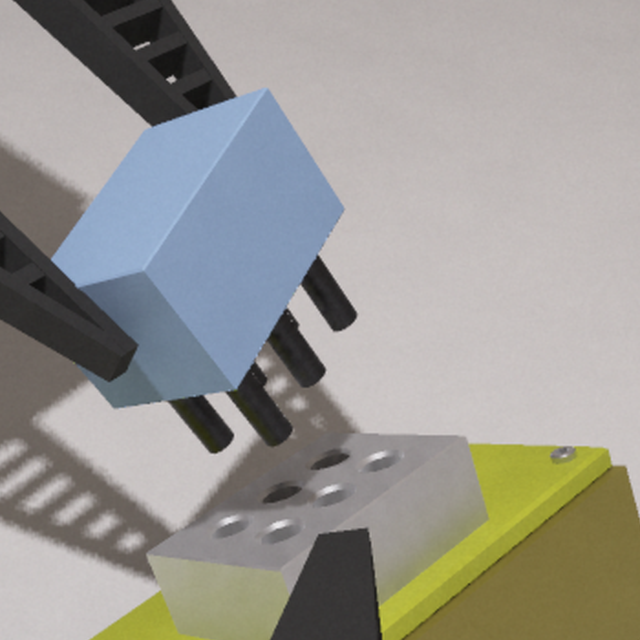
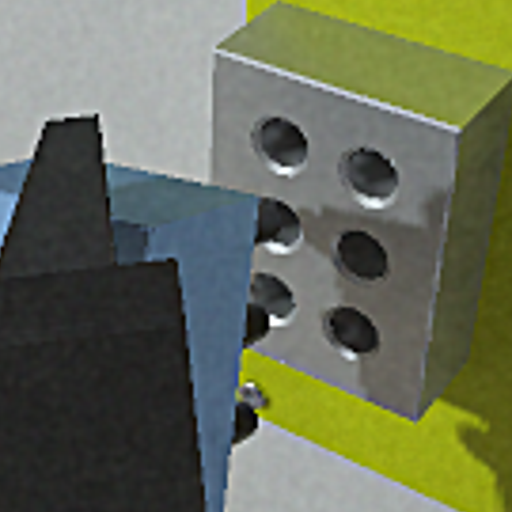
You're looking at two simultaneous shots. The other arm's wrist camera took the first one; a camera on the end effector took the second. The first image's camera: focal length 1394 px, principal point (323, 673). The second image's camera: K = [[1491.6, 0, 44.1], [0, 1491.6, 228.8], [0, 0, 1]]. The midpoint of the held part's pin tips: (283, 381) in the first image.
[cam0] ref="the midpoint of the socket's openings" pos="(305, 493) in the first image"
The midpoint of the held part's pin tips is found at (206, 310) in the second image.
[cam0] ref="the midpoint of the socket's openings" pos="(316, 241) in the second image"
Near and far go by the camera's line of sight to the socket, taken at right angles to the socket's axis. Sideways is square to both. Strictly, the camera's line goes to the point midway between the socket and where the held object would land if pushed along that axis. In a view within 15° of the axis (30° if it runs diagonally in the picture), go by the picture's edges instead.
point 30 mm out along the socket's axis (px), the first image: (244, 315)
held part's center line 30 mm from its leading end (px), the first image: (167, 225)
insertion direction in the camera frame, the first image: [0.30, 0.84, 0.46]
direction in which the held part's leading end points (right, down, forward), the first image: [0.52, 0.59, 0.61]
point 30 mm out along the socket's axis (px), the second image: (181, 371)
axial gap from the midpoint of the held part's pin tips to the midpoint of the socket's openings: 19.3 mm
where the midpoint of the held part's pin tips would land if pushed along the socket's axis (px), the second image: (290, 231)
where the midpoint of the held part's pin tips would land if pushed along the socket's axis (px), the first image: (321, 494)

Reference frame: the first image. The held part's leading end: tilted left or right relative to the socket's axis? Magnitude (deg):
right, 16.2°

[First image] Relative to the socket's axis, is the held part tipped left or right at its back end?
left

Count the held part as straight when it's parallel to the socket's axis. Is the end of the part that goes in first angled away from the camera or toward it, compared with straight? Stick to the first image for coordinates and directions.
away

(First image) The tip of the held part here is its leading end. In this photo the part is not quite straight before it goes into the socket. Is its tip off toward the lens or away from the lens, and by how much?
Away from the lens, 13.4°

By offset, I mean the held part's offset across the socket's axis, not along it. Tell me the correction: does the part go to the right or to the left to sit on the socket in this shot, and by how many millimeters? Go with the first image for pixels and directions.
To the left, 2.3 millimeters

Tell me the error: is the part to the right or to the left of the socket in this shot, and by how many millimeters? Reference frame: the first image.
To the right, 2.3 millimeters

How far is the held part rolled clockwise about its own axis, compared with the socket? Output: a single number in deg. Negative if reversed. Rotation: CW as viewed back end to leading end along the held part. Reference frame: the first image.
-8.2

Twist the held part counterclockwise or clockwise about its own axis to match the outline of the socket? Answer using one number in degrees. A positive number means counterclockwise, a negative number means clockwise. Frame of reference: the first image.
-8.2

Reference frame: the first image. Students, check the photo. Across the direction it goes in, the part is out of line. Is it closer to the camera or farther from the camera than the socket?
Closer

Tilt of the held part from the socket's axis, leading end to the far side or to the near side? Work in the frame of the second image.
far side

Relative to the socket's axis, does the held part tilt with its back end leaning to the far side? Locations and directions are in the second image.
no
